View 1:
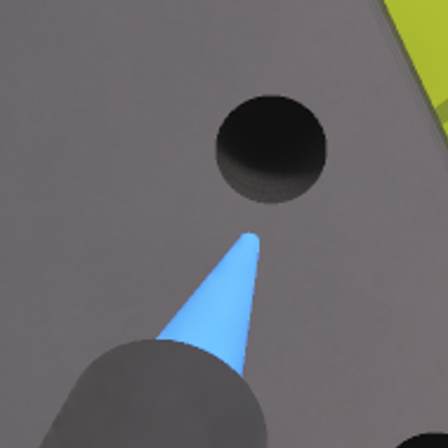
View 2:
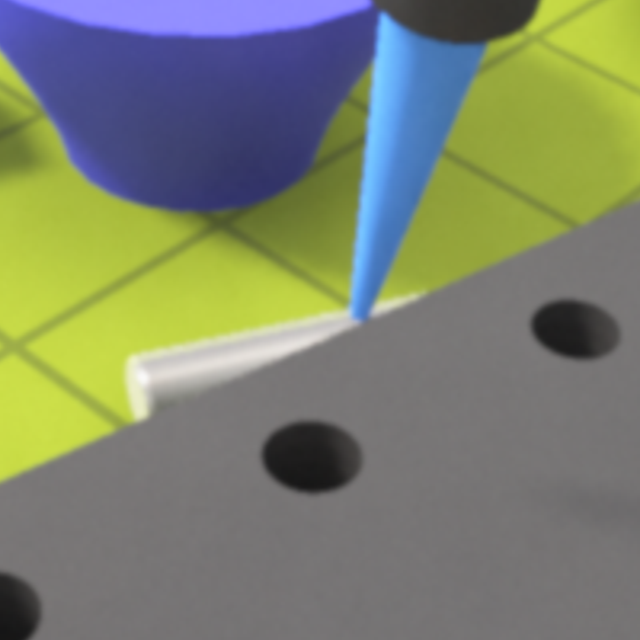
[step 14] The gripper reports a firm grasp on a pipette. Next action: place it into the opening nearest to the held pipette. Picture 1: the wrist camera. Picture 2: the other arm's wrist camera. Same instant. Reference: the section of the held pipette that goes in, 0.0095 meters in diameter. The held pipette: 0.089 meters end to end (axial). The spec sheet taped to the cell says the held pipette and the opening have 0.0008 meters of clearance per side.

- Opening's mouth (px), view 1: [271, 149]
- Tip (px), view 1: [249, 242]
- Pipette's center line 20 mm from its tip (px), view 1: [210, 331]
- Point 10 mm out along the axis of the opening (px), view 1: [271, 174]
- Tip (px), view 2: [359, 314]
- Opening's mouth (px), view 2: [312, 456]
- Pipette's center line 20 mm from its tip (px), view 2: [400, 160]
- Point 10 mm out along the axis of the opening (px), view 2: [316, 389]
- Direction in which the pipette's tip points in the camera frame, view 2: [-0.19, 0.55, 0.81]
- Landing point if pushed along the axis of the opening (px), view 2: [346, 466]
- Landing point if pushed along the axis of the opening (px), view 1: [251, 182]

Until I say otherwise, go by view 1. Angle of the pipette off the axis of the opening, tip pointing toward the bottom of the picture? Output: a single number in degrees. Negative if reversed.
-5

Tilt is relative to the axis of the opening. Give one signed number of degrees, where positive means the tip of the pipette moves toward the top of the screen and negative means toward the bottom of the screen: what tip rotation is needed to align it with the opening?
-5

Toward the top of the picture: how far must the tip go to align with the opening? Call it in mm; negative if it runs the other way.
3.4

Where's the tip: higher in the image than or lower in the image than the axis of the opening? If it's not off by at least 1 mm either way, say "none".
Lower

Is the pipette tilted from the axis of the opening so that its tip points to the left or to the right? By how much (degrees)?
8° right

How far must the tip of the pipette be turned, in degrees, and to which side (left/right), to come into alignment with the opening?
8 degrees, left

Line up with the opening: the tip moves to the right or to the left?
Right
